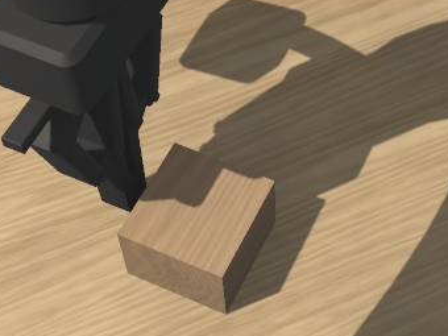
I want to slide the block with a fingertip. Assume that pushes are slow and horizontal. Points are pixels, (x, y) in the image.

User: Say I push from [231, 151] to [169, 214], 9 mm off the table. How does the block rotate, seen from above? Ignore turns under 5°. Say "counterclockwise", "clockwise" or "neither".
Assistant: counterclockwise
